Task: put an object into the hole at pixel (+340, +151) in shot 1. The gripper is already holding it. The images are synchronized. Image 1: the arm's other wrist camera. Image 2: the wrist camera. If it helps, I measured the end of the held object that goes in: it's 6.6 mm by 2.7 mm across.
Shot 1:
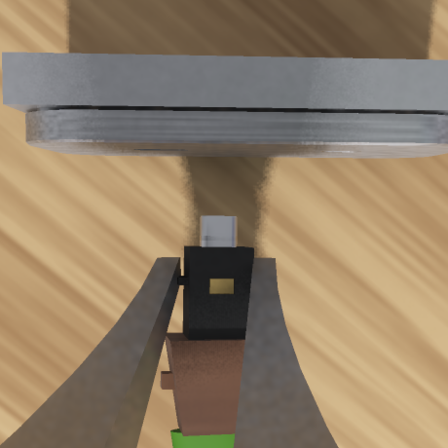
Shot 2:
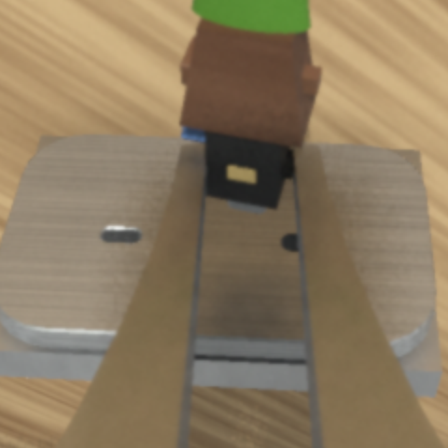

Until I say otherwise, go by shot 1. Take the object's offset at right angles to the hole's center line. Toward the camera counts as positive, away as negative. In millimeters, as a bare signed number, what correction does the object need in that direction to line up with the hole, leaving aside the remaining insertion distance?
-3.8

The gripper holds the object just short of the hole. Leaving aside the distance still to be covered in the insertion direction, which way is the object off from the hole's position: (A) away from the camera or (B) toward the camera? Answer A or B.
B

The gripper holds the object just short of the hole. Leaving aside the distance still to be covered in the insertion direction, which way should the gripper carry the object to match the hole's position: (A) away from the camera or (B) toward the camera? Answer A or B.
A

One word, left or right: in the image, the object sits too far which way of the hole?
left

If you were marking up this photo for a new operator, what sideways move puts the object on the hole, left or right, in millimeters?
Right, 21.8 mm

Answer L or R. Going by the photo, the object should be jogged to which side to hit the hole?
R

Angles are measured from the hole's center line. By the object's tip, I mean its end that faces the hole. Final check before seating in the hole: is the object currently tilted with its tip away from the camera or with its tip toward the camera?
It is tilted with its tip 2° away from the camera.

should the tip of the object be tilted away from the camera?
no
